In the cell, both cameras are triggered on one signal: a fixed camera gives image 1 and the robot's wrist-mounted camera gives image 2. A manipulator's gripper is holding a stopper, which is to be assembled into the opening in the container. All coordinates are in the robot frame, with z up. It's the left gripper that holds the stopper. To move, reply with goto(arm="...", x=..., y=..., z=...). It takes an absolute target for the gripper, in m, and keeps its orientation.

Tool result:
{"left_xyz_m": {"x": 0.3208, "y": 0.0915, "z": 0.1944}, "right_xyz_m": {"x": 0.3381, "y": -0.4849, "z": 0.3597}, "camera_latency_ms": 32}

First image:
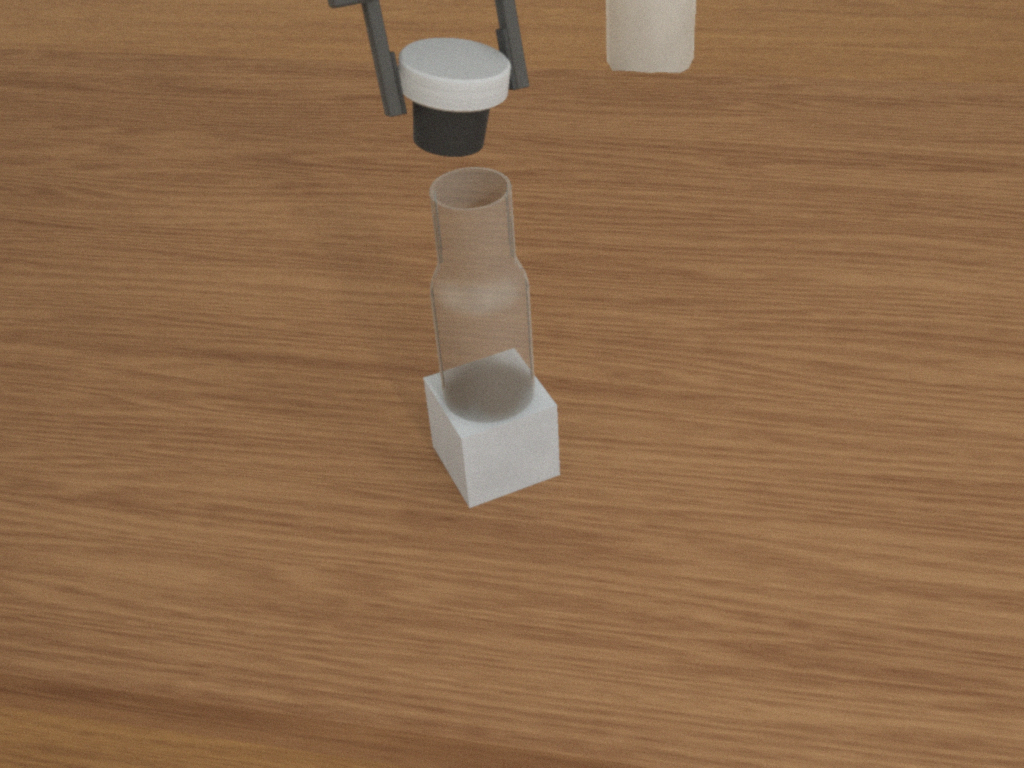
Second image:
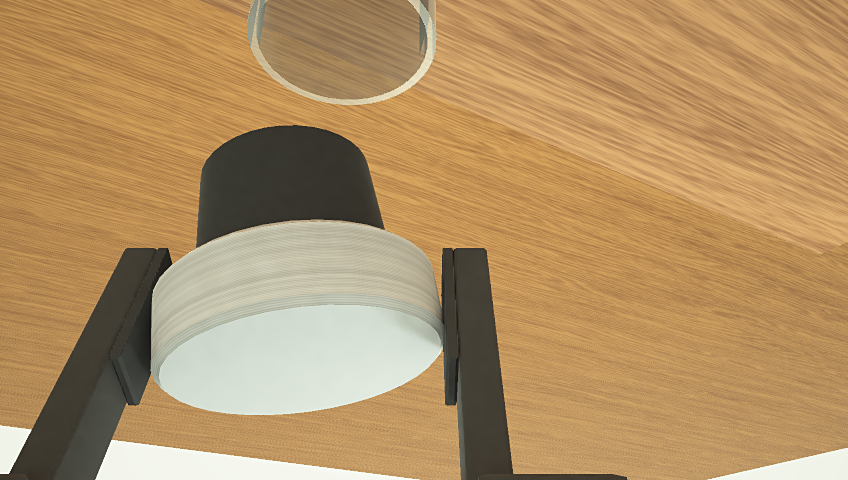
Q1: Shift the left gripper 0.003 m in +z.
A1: goto(arm="left", x=0.3208, y=0.0915, z=0.1974)
